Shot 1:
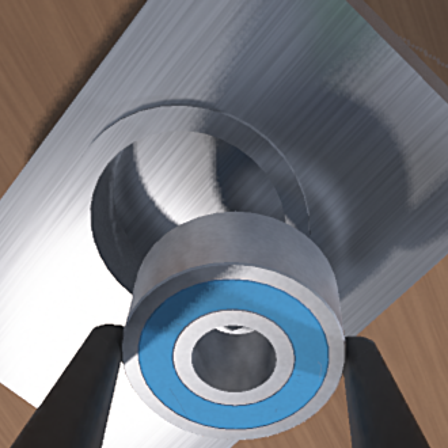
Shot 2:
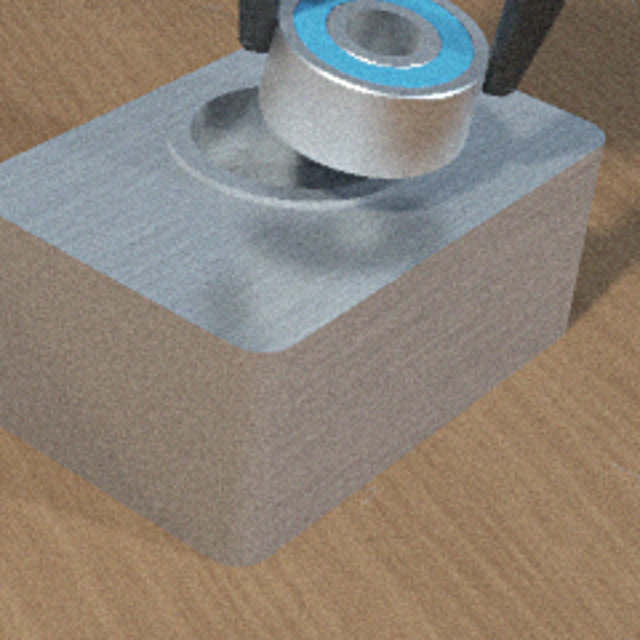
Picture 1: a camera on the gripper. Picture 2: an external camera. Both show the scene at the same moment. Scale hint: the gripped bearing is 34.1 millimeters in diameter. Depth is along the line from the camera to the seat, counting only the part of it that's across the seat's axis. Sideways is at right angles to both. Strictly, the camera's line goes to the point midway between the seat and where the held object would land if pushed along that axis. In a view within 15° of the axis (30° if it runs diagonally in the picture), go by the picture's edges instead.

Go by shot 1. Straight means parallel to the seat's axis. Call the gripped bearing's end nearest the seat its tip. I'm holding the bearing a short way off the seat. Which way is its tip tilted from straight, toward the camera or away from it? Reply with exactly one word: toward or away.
toward
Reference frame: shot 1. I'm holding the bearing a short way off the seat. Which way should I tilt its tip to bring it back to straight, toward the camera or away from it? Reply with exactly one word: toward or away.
away
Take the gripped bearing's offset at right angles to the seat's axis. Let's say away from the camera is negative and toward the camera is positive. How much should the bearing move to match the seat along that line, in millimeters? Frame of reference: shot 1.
+4.9 mm
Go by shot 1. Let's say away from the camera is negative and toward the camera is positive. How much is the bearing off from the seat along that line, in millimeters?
-4.9 mm
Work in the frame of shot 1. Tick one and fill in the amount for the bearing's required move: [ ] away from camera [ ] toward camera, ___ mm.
Toward camera, 4.9 mm
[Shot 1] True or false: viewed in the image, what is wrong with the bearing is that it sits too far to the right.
True
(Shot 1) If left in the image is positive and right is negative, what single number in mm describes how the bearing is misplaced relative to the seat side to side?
-12.2 mm
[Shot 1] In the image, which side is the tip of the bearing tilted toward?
Left
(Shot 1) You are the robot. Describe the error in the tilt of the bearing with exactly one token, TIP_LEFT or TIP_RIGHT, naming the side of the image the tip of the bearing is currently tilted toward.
TIP_LEFT
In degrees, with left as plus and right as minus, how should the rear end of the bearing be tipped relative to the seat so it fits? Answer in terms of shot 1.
+7°
